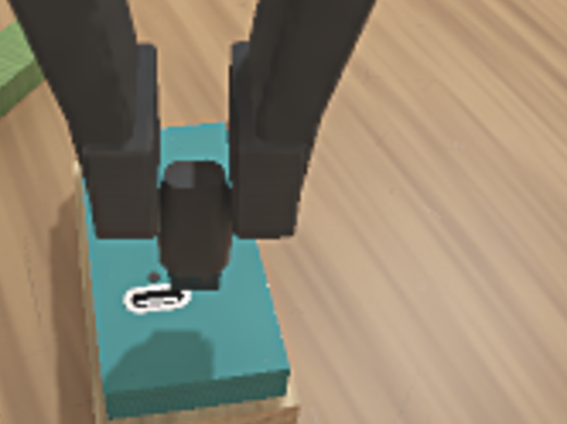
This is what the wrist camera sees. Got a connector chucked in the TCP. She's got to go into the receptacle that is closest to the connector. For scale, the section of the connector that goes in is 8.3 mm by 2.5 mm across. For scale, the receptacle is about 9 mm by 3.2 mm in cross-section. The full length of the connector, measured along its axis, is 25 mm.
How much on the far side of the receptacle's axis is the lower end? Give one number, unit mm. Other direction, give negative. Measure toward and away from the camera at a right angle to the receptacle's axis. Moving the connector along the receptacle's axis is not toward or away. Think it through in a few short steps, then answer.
Lower end at [194, 285], receptacle at [157, 297]
Gap along the axis ≈ 7.2 mm
Pushed straight in, it lands at [194, 312]
Its miss has a component of 15.5 px towards the camera
Scale that way ≈ 4.82 px/mm
Offset = 15.5 / 4.82 = 3.2 mm
Final answer: -3.2
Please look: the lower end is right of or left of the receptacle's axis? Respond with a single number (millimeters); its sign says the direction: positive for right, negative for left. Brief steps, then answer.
Lower end at [194, 285], receptacle at [157, 297]
Gap along the axis ≈ 7.2 mm
Pushed straight in, it lands at [194, 312]
Its miss has a component of 37.0 px right
Scale that way ≈ 6.01 px/mm
Offset = 37.0 / 6.01 = 6.2 mm
Final answer: 6.2
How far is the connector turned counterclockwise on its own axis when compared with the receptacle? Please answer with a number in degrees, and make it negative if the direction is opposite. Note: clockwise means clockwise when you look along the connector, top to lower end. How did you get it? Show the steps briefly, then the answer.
Across its lower end, its midline runs from [168, 286] to [220, 285]
Matched to the receptacle, that would run from [169, 289] to [220, 282]
So it's rolled about 8° clockwise
Final answer: -8
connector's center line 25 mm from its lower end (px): [194, 174]
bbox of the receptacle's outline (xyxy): [130, 288, 183, 307]
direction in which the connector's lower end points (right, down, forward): [0.00, 0.71, 0.70]
